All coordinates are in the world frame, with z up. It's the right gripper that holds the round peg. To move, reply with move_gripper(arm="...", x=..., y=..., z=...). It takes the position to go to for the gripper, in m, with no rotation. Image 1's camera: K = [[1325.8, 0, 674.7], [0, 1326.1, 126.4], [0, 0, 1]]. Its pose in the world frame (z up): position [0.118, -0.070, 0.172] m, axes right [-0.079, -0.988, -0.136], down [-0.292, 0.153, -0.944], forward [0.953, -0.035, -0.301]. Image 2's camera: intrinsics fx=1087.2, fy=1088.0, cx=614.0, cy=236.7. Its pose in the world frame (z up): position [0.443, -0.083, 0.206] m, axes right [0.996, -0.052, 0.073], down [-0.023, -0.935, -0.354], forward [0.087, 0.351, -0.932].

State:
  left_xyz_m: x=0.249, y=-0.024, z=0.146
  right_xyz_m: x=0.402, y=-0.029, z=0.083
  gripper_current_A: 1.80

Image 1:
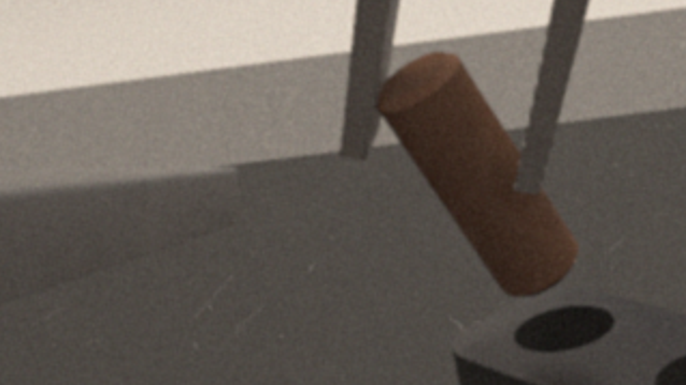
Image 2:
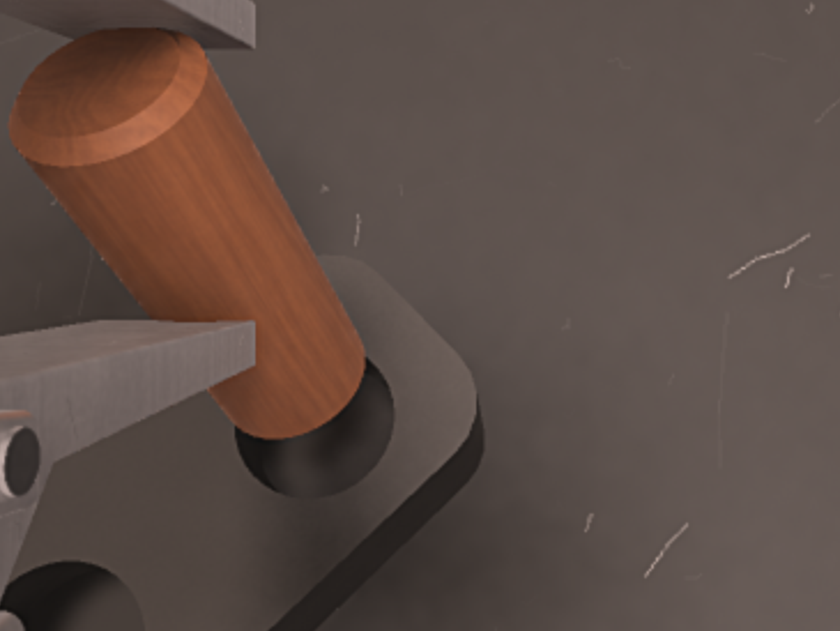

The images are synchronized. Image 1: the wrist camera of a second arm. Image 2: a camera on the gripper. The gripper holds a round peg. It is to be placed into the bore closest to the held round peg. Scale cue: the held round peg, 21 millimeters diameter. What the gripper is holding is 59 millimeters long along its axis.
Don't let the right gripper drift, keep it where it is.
move_gripper(arm="right", x=0.402, y=-0.029, z=0.083)
